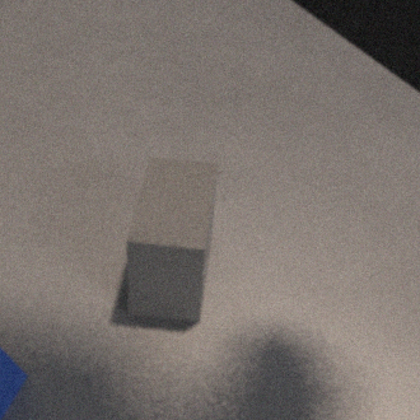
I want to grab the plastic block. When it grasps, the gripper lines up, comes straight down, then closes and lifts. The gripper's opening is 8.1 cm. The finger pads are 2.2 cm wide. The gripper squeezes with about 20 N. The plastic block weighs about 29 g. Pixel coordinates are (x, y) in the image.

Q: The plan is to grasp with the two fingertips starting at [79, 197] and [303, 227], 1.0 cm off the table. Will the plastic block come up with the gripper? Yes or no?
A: Yes
